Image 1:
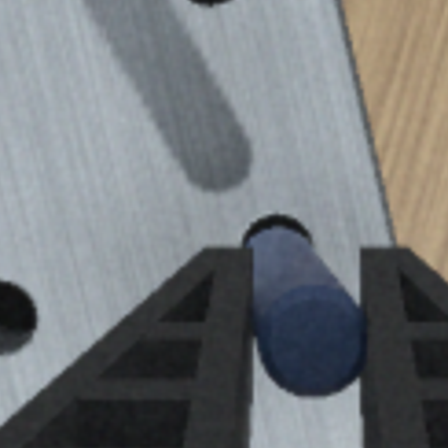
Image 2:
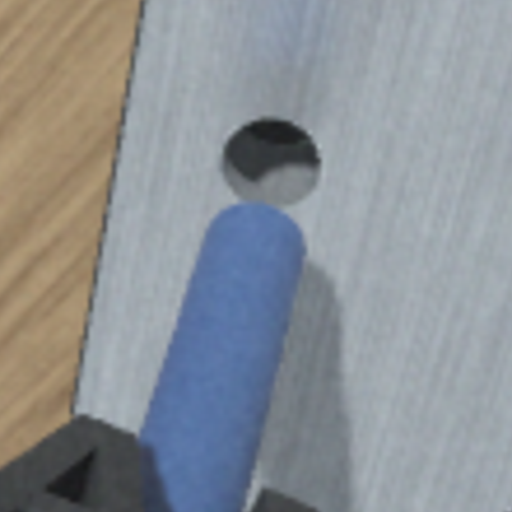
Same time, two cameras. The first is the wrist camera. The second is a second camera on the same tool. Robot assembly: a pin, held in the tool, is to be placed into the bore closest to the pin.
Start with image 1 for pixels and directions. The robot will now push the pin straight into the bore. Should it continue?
Yes. It's lined up and straight, so slide it straight in.
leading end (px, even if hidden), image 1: (277, 266)
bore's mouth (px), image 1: (277, 251)
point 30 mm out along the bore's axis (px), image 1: (280, 278)
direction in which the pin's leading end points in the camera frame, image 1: [-0.07, -0.09, 0.99]
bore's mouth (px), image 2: (270, 166)
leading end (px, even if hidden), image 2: (256, 242)
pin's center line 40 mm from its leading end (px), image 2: (190, 472)
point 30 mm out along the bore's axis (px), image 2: (240, 308)
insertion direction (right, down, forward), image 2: [0.14, -0.58, 0.81]
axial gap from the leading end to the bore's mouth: 16.8 mm
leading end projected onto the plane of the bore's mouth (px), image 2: (272, 166)
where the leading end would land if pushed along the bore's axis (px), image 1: (276, 252)
